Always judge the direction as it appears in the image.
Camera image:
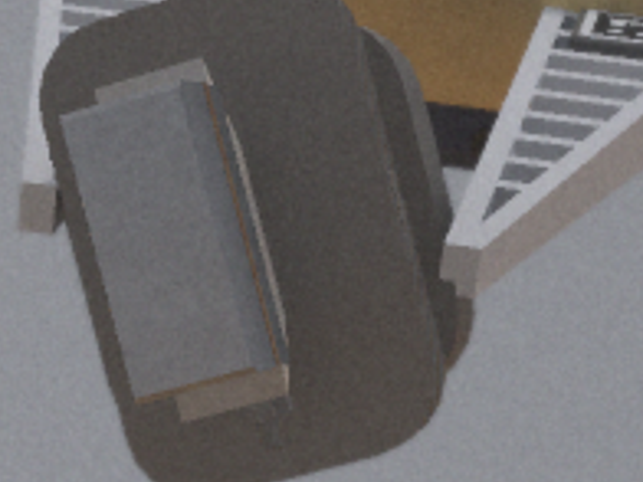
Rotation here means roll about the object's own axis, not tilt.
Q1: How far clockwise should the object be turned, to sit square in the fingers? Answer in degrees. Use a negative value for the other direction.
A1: 24.1

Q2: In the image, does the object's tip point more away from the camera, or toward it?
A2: Toward

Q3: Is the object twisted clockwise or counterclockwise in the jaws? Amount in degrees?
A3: Counterclockwise, 24.1°
